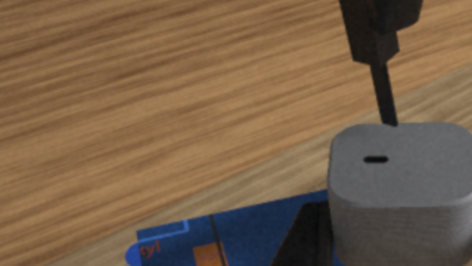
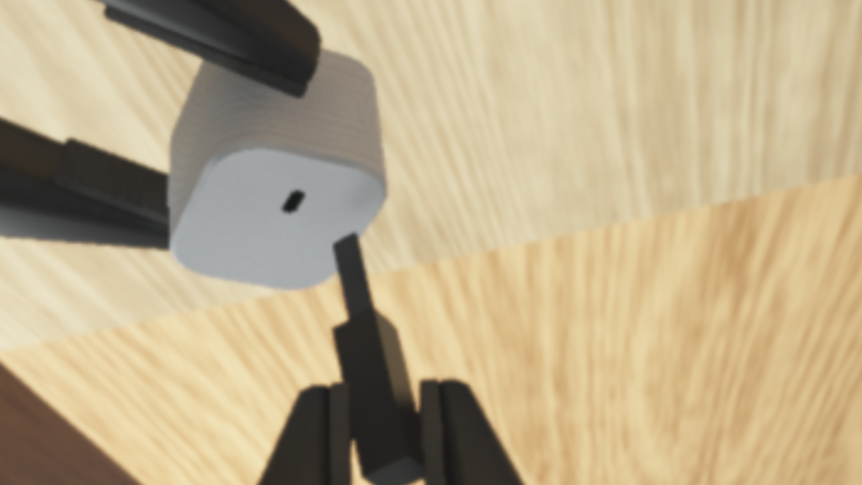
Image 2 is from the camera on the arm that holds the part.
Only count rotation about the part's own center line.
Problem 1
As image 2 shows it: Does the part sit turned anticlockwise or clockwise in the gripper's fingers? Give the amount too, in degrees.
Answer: 29° anticlockwise

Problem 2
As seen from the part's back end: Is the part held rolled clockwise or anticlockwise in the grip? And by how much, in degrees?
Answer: 29° anticlockwise

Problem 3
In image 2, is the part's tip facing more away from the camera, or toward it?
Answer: away

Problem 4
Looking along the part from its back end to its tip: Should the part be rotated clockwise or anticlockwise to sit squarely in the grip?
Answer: clockwise
